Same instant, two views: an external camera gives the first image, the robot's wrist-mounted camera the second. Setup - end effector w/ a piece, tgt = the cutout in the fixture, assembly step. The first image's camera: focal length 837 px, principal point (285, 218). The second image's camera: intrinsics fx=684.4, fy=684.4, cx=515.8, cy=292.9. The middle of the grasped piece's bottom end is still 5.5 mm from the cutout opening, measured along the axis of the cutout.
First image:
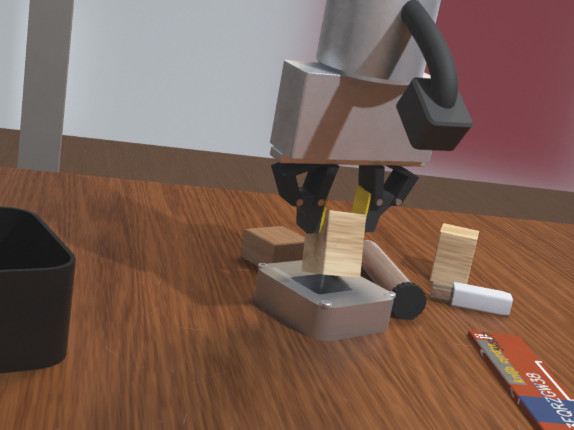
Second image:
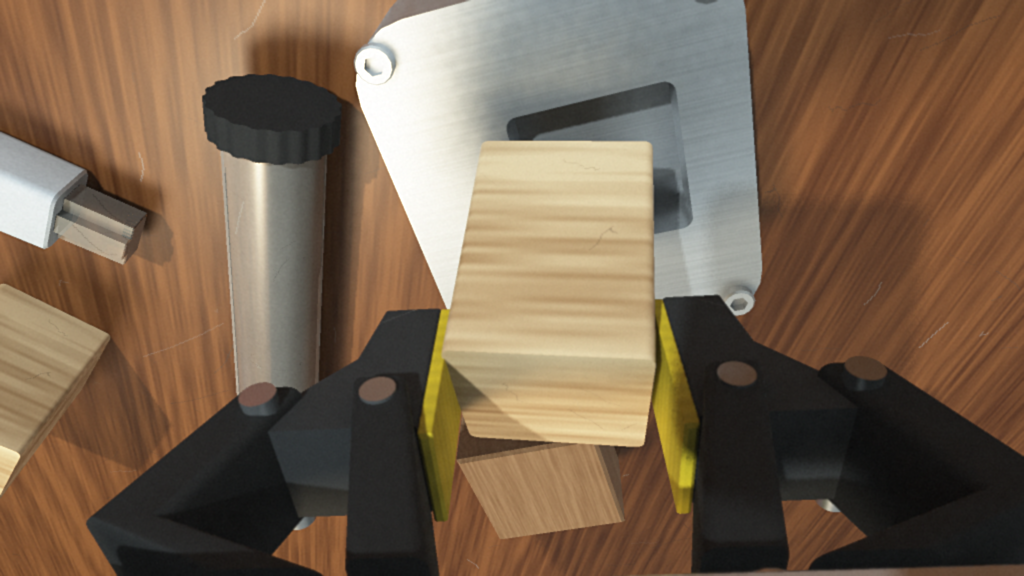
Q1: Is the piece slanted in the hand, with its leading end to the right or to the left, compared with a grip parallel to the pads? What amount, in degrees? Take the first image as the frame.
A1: Left, 7°
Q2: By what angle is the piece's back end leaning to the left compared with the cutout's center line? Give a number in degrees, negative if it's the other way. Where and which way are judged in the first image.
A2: 5
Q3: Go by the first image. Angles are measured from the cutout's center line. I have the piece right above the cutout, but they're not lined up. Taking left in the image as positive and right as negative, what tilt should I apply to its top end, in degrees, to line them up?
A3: -5°
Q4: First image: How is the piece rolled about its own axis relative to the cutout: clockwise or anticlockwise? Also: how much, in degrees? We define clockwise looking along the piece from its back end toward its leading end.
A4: Clockwise, 11°
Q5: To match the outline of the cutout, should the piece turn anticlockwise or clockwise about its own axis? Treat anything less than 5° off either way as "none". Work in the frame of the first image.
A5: Anticlockwise
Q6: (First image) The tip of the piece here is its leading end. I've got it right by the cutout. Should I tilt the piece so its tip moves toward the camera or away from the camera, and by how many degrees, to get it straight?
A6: Tip away from the camera, 17°
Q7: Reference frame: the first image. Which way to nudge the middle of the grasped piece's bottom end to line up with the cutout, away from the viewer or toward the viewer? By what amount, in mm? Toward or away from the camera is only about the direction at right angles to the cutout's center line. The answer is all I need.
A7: Toward, 5 mm
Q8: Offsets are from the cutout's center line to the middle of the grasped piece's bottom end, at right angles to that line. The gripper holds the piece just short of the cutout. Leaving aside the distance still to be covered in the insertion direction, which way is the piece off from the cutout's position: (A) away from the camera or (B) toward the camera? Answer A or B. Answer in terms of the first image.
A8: A
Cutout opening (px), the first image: (321, 283)
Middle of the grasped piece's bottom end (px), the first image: (330, 274)
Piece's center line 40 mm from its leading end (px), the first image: (336, 213)
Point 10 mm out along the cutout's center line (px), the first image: (324, 269)
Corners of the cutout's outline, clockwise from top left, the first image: (289, 277), (324, 273), (353, 289), (318, 294)
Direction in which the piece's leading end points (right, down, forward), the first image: [-0.10, 0.99, -0.04]
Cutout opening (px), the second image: (603, 175)
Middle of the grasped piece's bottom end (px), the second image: (567, 200)
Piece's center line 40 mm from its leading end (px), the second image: (551, 399)
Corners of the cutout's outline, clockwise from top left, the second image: (503, 120), (674, 78), (694, 226), (543, 256)
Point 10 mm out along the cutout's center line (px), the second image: (606, 202)
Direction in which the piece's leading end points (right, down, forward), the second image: [0.10, -0.82, 0.57]
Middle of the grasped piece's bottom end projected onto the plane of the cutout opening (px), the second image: (567, 185)
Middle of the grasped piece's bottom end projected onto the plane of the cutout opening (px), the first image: (329, 282)
